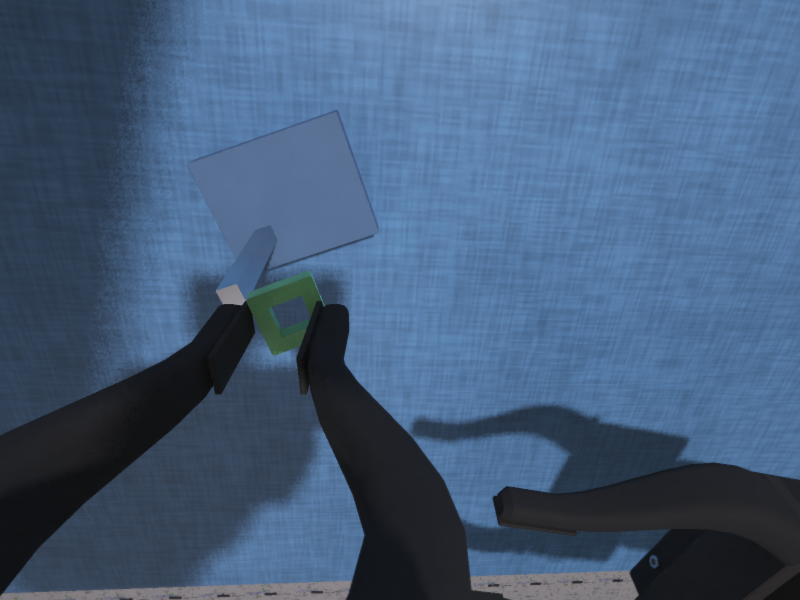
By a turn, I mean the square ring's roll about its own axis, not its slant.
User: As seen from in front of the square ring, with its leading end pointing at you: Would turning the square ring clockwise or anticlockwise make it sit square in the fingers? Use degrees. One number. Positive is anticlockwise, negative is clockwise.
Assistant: 17
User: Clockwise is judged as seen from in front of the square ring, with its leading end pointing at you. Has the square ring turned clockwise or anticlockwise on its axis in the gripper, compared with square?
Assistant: clockwise
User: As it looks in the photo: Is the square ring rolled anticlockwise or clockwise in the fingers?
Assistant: anticlockwise
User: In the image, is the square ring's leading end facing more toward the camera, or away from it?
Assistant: away
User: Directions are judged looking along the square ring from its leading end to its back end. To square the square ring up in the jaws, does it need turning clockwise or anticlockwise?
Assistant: anticlockwise
